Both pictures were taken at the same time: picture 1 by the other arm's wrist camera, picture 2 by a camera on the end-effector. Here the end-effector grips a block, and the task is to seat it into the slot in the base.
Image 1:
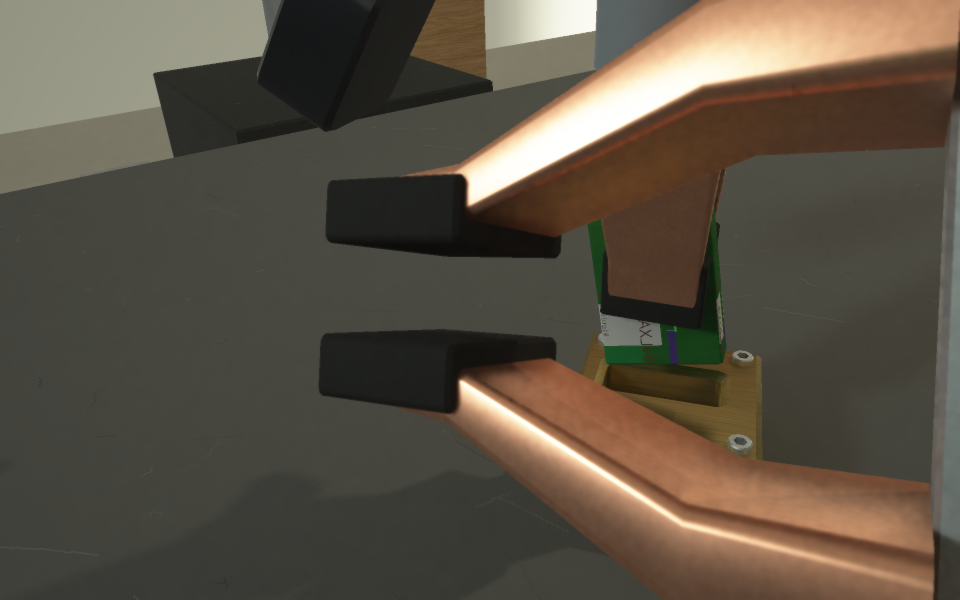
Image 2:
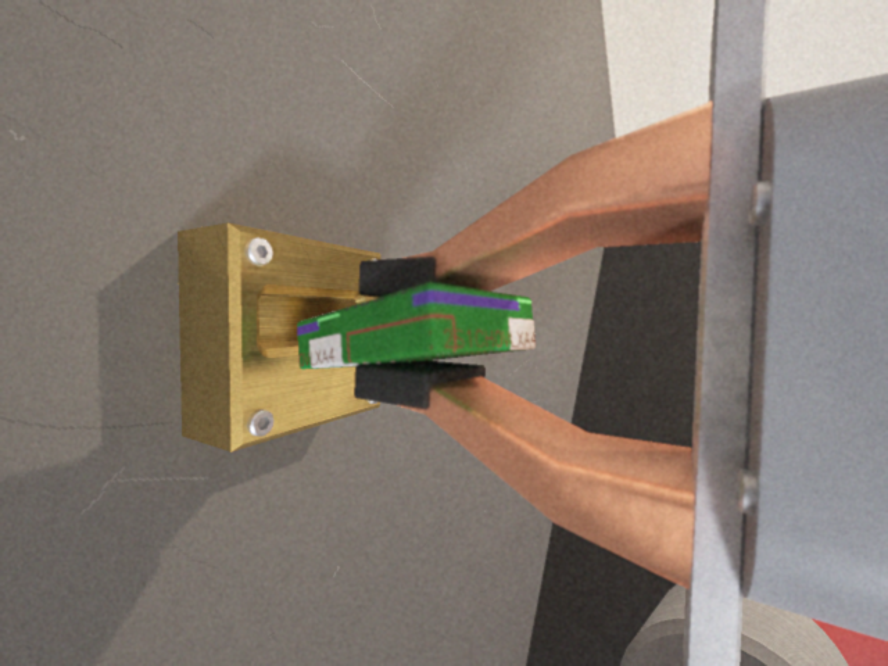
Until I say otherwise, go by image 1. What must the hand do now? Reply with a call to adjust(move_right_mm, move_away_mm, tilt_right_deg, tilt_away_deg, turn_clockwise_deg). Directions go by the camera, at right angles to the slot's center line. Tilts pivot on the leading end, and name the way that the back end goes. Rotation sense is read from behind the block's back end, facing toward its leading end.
adjust(-0.3, 5.8, 11, -11, -3)
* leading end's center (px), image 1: (665, 356)
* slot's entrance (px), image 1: (662, 379)
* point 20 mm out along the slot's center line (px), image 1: (668, 318)
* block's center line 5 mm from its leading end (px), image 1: (663, 339)
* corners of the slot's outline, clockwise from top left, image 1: (608, 358), (723, 375), (721, 403), (600, 384)
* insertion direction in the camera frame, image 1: [0.03, 0.87, 0.49]
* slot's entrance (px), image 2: (319, 320)
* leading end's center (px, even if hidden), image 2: (353, 344)
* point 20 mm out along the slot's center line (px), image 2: (379, 322)
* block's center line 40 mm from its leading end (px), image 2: (482, 321)
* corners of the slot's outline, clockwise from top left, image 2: (264, 292), (361, 297), (361, 341), (264, 349)
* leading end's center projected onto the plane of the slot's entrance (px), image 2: (321, 342)
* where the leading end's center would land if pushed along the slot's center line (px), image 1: (662, 392)
